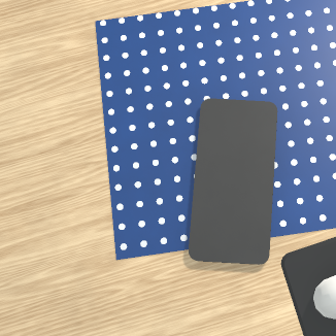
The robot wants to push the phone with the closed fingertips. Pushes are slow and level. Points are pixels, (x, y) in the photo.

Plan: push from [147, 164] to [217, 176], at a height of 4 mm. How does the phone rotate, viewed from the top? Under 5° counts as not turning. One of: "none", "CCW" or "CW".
none
